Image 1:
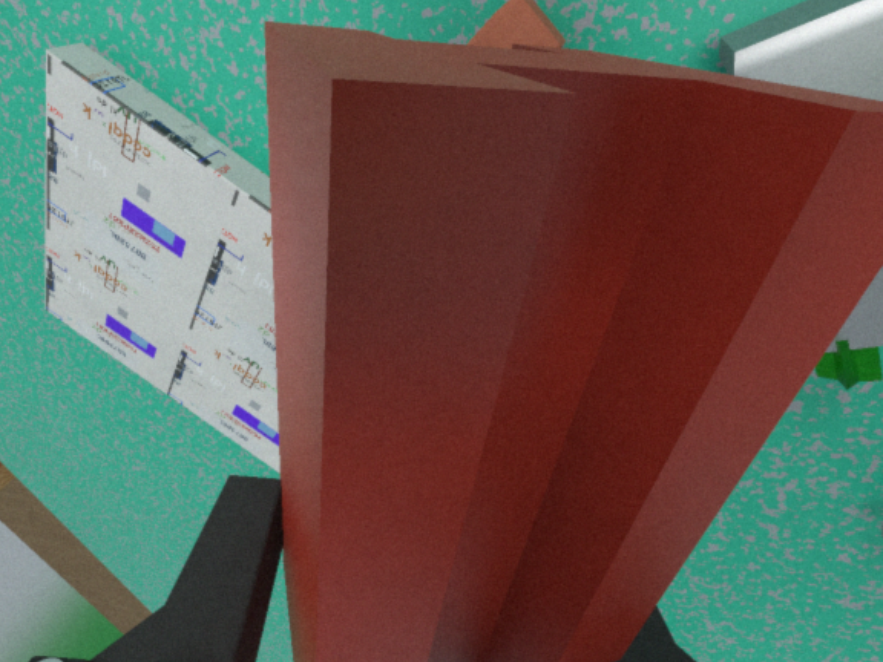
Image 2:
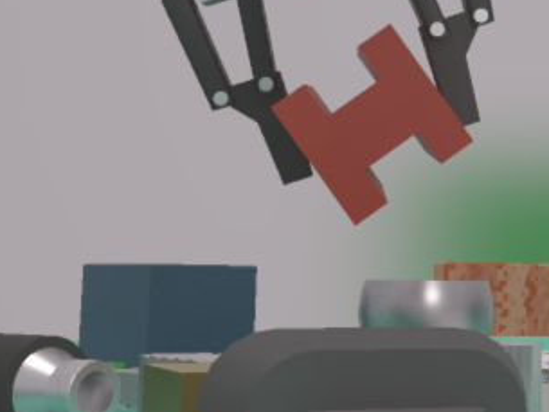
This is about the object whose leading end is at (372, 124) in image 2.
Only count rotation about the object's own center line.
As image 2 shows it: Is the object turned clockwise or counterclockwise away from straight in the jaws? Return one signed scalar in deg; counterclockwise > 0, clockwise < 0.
18
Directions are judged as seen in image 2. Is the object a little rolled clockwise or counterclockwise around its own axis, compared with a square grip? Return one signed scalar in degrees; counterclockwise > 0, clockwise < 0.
18
